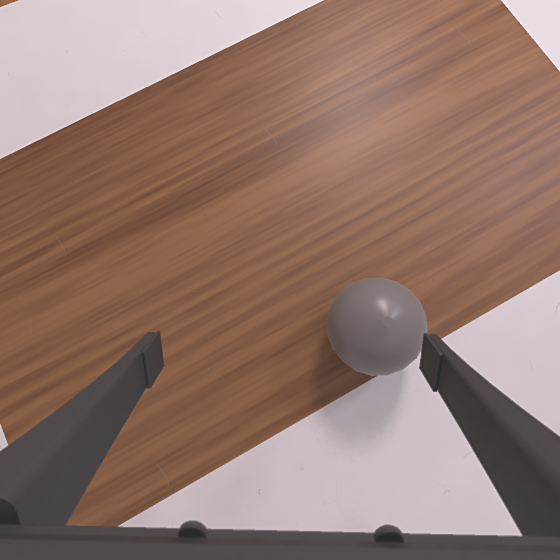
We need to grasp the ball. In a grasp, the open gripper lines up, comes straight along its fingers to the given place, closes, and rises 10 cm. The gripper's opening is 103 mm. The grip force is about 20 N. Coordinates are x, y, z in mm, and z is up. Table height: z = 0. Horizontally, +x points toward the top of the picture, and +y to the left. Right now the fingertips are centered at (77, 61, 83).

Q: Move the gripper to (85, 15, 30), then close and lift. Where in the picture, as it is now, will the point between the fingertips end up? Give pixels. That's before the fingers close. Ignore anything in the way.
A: (376, 334)

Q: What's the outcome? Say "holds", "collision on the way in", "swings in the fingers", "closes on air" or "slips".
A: holds

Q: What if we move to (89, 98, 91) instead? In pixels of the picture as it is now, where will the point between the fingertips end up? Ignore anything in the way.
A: (195, 316)

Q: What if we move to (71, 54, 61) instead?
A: (307, 362)

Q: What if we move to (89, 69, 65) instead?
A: (273, 322)

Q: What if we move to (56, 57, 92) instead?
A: (302, 407)
